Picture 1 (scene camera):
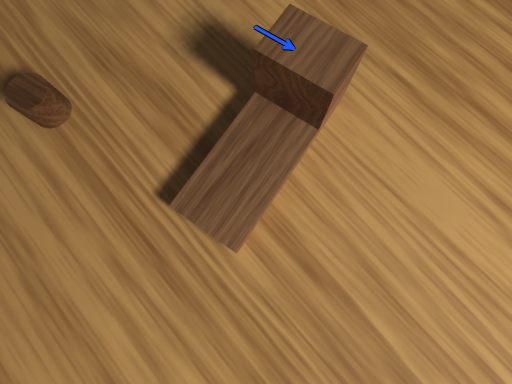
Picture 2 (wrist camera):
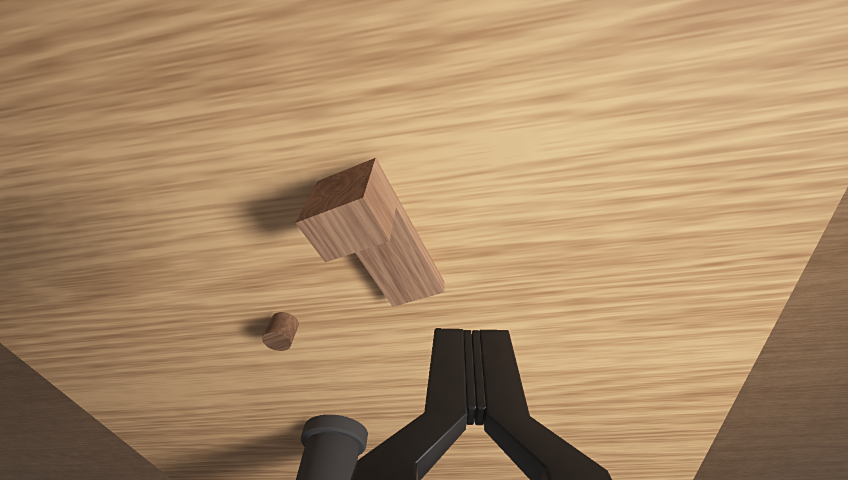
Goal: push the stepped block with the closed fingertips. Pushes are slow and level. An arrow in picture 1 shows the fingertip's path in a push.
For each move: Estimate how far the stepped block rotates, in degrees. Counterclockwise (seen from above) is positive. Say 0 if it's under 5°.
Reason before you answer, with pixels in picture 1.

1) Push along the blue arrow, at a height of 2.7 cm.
Center of mass: (280, 115)
Path: (255, 27) to (292, 48)
Looking along the push, its line passes 4.5 cm left of the center of mass.
Pushing on the left turns it clockwise.
Answer: -16
